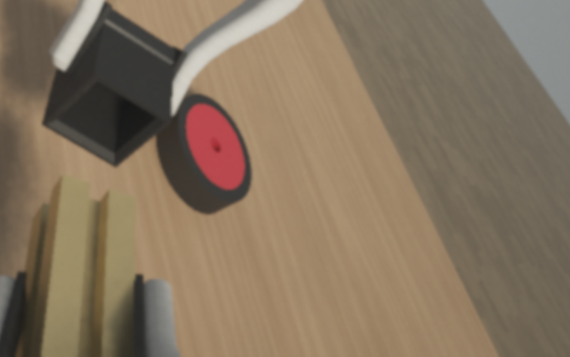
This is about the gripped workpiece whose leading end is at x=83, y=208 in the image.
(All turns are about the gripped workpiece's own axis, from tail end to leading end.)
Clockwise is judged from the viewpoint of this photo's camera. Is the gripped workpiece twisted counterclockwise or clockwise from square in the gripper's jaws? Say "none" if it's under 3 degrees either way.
Clockwise

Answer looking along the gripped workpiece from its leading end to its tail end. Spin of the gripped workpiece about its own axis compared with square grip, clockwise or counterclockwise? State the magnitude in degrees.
25 degrees counterclockwise
